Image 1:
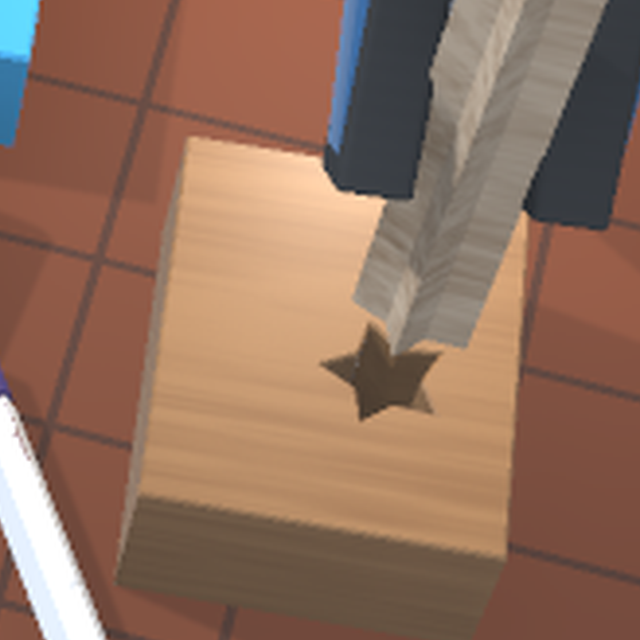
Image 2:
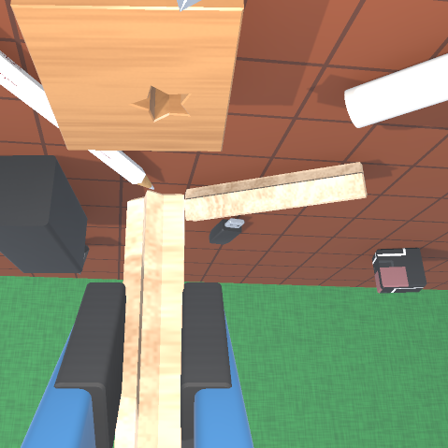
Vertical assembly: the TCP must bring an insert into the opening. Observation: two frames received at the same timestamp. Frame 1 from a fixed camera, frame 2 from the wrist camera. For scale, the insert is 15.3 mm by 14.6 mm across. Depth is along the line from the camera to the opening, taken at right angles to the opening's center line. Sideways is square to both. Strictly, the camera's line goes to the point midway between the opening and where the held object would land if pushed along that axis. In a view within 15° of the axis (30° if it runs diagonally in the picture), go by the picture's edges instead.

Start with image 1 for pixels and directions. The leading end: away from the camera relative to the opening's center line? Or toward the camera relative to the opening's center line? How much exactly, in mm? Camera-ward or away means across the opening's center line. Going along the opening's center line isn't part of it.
toward, 7.6 mm
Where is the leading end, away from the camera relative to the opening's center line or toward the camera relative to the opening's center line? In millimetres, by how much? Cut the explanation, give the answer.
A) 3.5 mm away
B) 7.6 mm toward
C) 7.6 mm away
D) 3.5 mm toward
B
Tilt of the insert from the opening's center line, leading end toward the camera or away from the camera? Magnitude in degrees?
away, 2 degrees
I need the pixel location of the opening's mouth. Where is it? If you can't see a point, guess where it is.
(385, 374)
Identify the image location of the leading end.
(414, 313)
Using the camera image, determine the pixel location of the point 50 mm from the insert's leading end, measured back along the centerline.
(507, 65)
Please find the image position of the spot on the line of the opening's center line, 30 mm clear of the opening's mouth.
(435, 236)
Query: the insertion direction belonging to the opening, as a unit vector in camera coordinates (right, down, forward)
[-0.01, 0.54, 0.84]
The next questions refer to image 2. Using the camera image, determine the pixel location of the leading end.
(159, 199)
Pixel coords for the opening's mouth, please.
(163, 105)
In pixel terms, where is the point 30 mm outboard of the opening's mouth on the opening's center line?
(160, 211)
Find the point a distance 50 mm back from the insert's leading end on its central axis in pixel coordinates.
(153, 414)
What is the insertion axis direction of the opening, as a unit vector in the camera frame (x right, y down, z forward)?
[0.00, -0.90, 0.44]
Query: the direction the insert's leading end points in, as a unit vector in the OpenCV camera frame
[0.00, -0.91, 0.40]
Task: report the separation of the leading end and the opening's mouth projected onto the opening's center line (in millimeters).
23.6 mm
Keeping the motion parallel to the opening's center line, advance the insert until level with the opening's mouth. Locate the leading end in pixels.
(161, 120)
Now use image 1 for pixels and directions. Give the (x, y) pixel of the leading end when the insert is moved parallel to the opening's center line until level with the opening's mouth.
(375, 420)
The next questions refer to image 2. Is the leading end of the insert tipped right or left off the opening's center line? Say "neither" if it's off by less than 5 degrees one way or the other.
neither
